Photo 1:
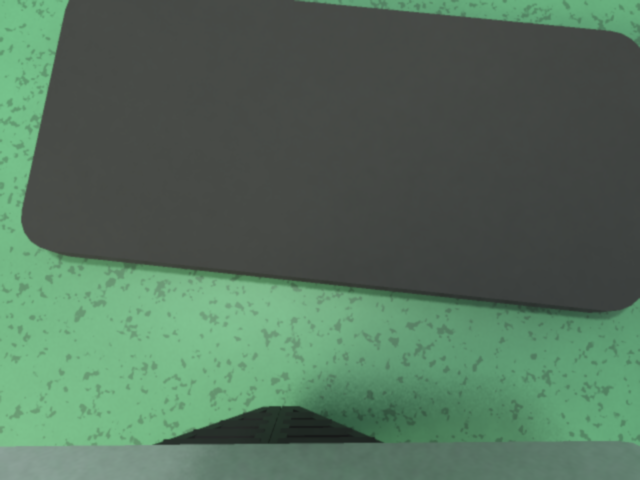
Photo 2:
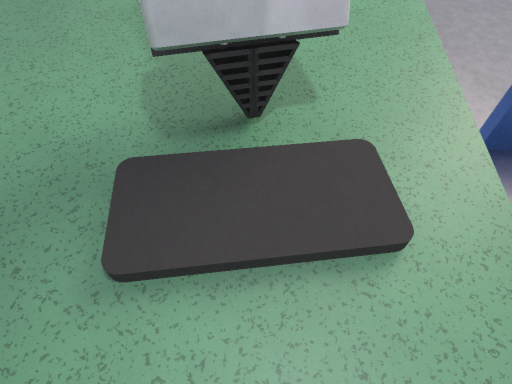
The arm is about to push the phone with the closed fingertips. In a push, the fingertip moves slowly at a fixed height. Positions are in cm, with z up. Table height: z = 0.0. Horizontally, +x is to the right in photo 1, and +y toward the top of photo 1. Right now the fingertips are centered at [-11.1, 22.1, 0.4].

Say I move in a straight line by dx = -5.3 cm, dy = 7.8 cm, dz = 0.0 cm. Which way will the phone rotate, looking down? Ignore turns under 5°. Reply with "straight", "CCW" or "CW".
CW
